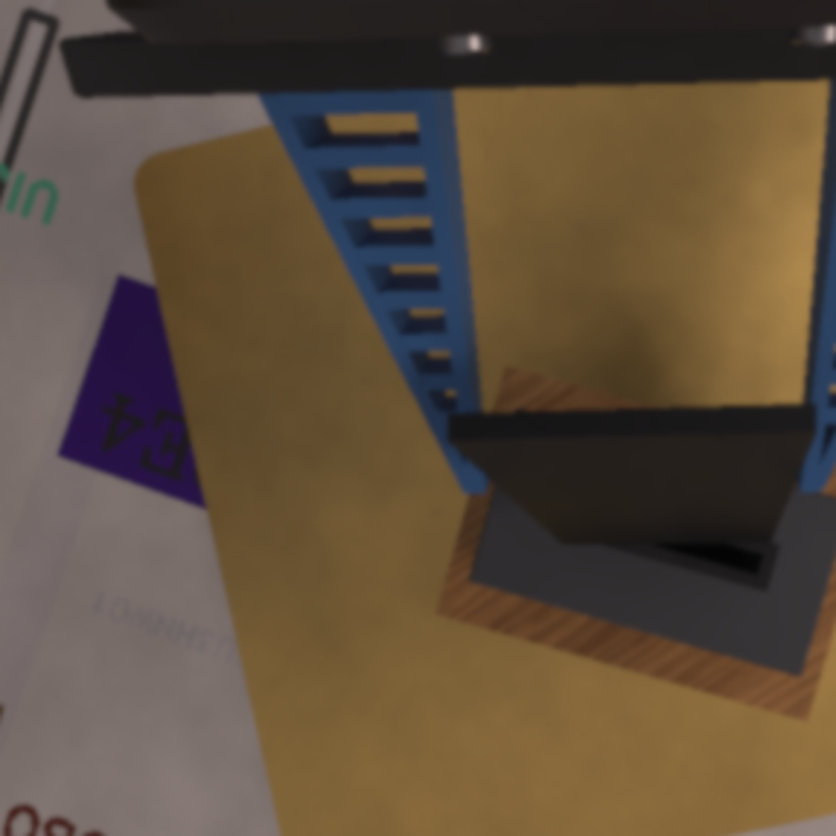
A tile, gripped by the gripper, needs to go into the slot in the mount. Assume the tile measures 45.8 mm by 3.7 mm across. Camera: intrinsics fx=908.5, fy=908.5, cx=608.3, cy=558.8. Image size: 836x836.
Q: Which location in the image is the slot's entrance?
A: [663, 537]

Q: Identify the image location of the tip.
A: [665, 535]

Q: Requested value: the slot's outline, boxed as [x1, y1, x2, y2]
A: [563, 498, 763, 575]

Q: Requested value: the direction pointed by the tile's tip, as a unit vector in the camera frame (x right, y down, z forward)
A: [0.11, 0.13, 0.98]

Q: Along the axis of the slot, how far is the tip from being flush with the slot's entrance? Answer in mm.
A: Unclear when looking along the axis: about 8 to 30 mm. A side view would settle it.

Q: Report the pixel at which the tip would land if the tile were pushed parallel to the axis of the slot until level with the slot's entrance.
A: [664, 536]

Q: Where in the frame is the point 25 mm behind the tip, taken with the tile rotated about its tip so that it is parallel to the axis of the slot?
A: [668, 534]

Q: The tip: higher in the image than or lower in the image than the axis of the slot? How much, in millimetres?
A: 0.1 mm higher

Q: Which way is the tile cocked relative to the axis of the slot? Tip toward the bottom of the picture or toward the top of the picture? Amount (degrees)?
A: 8.2° down

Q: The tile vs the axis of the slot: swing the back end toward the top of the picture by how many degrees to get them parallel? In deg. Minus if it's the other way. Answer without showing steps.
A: -8.2

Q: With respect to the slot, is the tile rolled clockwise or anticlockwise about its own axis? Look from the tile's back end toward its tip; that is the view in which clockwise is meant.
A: anticlockwise

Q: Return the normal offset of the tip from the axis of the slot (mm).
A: 0.3
